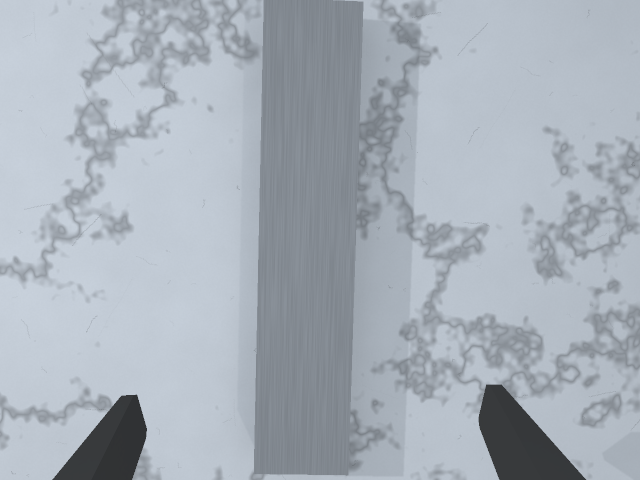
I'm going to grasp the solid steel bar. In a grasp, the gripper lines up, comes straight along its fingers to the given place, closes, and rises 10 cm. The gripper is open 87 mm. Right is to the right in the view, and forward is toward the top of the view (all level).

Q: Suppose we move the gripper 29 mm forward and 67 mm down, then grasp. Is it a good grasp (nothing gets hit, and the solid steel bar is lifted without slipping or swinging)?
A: No.

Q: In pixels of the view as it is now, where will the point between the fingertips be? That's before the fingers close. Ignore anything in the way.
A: (311, 265)

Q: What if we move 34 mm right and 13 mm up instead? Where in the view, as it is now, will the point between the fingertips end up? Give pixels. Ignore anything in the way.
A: (462, 429)

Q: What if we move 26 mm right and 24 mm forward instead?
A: (415, 315)
